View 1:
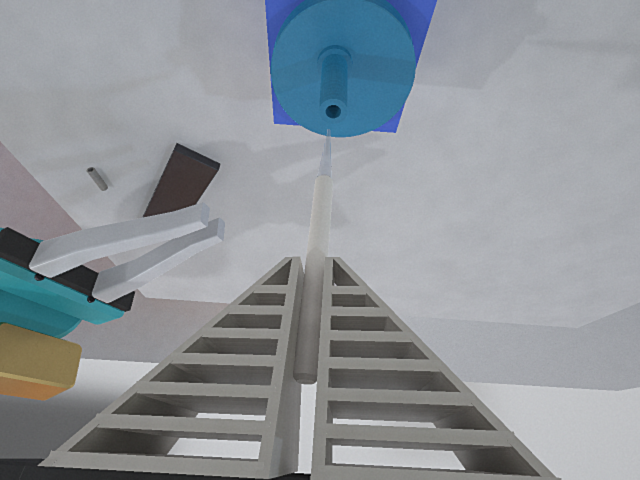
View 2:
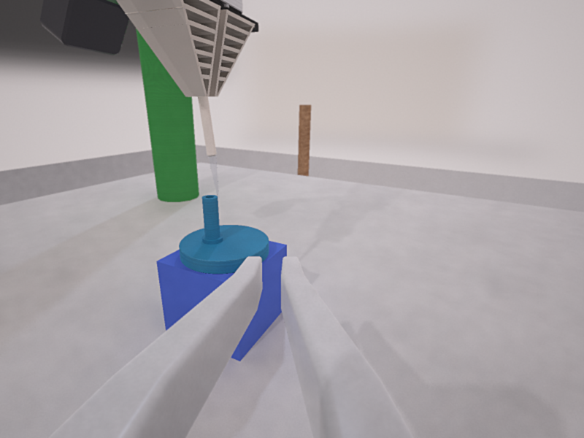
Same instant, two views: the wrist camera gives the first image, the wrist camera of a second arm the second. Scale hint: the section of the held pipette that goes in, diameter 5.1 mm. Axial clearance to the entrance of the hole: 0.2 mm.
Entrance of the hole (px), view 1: [333, 111]
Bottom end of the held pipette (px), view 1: [328, 130]
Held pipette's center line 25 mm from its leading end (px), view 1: [324, 174]
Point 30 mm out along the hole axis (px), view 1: [331, 172]
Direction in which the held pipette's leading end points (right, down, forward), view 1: [0.07, -0.79, 0.61]
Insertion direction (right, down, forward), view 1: [0.04, -0.84, 0.54]
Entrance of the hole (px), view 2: [209, 196]
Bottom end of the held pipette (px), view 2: [218, 198]
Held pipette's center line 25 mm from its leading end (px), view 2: [212, 160]
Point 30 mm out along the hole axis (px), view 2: [206, 151]
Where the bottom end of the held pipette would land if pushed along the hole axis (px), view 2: [218, 198]
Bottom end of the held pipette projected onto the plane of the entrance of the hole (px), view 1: [328, 129]
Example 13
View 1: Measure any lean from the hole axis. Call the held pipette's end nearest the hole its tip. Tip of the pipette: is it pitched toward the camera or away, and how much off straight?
Away, 5.1°
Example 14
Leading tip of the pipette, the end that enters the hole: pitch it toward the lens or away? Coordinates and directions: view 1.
Toward the lens
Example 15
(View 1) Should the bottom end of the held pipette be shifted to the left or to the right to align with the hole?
Right
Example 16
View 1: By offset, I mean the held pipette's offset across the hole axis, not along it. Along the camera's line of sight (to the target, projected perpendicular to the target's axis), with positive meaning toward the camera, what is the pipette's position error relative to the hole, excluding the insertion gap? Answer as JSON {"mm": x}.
{"mm": -8.0}
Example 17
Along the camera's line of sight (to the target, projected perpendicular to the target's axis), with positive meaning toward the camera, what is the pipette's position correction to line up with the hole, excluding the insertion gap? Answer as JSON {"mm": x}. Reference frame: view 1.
{"mm": 8.0}
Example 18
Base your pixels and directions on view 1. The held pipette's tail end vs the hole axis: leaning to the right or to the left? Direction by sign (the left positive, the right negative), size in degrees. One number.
1.8
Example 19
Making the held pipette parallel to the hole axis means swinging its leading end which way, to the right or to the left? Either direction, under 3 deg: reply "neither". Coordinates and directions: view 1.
neither
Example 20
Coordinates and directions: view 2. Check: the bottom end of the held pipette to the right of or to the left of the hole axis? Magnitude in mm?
Right, 5.6 mm
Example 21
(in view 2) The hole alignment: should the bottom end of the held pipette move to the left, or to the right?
Left
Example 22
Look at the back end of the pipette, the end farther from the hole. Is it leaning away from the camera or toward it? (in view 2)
Away
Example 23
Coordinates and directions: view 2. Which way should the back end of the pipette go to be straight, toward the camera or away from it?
Toward the camera, by 1.6°.
